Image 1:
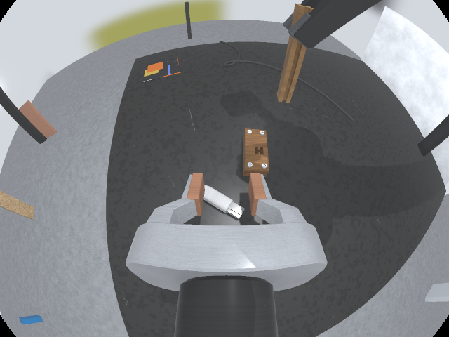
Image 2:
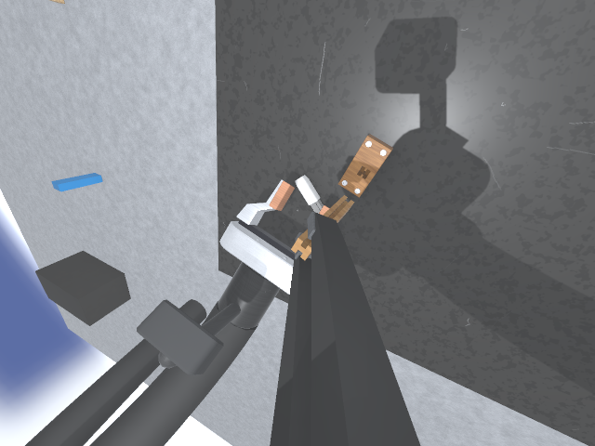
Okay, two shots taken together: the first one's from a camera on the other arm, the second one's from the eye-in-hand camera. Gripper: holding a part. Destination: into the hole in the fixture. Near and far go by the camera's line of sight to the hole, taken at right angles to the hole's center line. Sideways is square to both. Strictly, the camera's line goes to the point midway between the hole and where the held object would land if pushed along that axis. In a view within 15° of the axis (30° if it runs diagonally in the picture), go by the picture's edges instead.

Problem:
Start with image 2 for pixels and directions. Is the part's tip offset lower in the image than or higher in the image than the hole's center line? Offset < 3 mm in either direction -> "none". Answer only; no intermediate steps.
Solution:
Lower
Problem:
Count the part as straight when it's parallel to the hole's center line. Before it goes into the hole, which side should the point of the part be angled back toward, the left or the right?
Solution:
It should be angled back toward the left.
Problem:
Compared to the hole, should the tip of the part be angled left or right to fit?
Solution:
Left.
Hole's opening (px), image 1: (259, 150)
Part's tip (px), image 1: (283, 98)
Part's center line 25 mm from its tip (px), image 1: (290, 71)
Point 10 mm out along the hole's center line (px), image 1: (260, 145)
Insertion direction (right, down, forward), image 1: [-0.02, 0.44, 0.90]
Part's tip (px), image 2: (346, 203)
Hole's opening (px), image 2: (363, 172)
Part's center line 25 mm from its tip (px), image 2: (334, 215)
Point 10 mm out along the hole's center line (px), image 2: (361, 175)
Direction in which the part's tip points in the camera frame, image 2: [0.45, -0.37, 0.81]
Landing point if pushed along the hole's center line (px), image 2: (365, 176)
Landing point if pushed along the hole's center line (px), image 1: (262, 152)
